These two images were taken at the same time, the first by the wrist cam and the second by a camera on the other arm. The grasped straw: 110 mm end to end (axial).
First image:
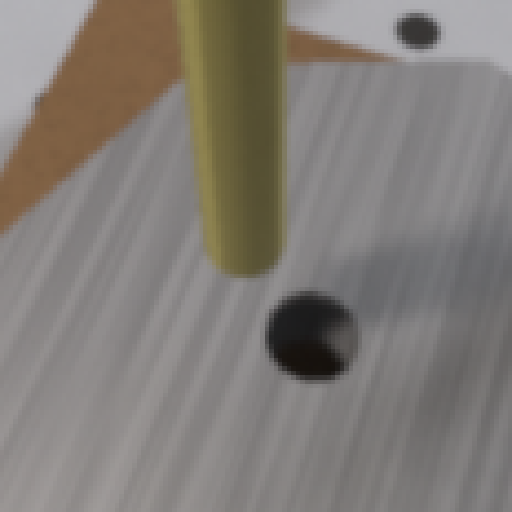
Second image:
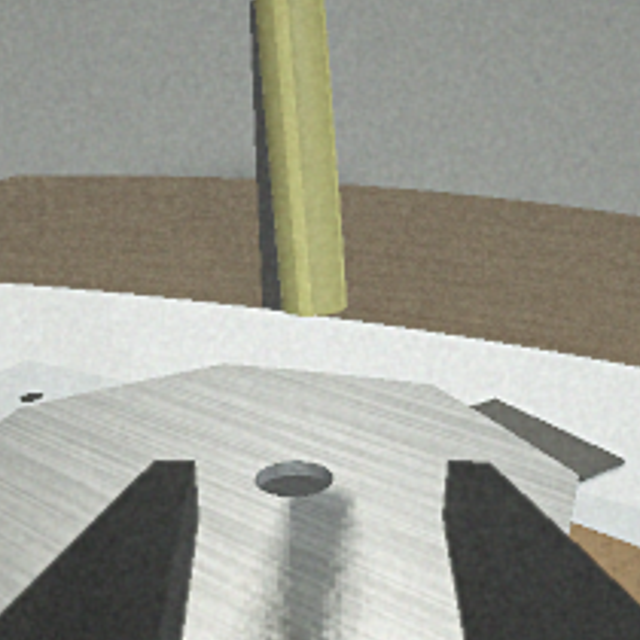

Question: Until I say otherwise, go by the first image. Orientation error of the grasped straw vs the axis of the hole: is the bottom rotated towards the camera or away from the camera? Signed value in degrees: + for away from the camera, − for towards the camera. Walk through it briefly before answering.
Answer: If it were straight, the grasped straw would be seen about 27° from end-on
It's seen about 24° from end-on
Its rear end leans 27 - 24 = 3° towards the camera, so its bottom points away from the camera
Answer: +3
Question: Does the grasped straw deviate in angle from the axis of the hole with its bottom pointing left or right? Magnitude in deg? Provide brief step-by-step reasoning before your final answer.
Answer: Bottom at (244, 238)
50 mm back along its center line: (232, 35)
If it were straight, that would be at (241, 9)
The difference has a component of 7.5 px left
At about 9.93 px/mm, that's 7.5 / 9.93 = 0.8 mm
Its rear end leans asin(0.8 / 50) = 1° that way, so its bottom points right
Answer: 1° right
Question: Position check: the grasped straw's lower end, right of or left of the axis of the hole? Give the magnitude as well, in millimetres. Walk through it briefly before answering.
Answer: Bottom at (244, 238), hole at (311, 336)
Gap along the axis ≈ 27.7 mm
Pushed straight in, it lands at (245, 328)
Its miss has a component of 66.8 px left
Scale that way ≈ 7.02 px/mm
Offset = 66.8 / 7.02 = 9.5 mm
Answer: 9.5 mm left
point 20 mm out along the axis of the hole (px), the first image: (316, 273)
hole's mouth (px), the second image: (294, 478)
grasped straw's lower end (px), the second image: (314, 307)
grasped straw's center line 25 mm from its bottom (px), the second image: (302, 159)
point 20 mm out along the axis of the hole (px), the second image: (290, 368)
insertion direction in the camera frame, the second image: [0.03, 0.85, 0.52]
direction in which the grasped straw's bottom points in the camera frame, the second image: [0.08, 0.87, 0.49]
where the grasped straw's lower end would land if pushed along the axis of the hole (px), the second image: (318, 455)
